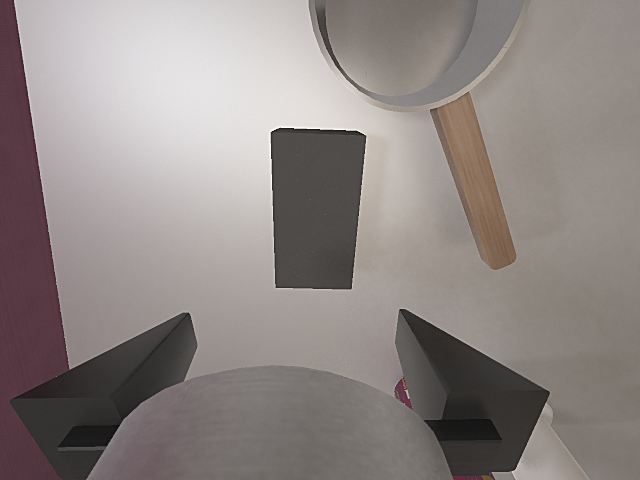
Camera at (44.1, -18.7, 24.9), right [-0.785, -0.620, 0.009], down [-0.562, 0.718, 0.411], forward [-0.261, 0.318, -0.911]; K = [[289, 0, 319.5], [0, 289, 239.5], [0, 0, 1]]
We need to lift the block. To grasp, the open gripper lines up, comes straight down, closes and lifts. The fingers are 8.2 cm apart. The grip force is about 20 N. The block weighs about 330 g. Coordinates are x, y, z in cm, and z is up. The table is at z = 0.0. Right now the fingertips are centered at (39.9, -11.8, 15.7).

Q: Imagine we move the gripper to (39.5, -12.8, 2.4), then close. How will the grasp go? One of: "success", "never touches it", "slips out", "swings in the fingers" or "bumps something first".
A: success

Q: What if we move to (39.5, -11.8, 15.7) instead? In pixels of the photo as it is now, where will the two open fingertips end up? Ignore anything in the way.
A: (203, 334) and (404, 331)

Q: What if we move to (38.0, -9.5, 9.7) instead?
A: (239, 301) and (368, 299)

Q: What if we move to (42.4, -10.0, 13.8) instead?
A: (141, 299) and (319, 296)

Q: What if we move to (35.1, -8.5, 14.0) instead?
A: (256, 389) and (408, 387)
